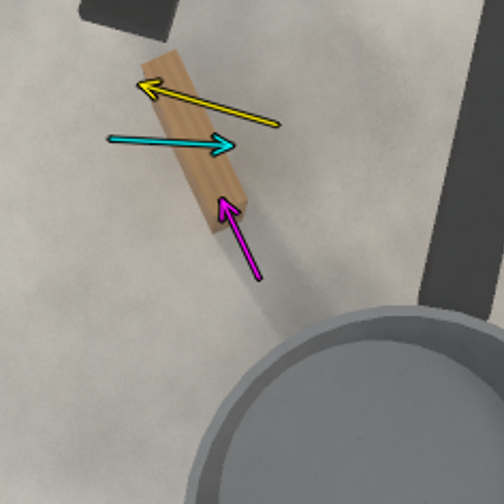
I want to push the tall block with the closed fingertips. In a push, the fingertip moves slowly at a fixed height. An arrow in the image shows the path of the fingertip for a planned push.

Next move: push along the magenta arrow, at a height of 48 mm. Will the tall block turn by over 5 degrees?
No
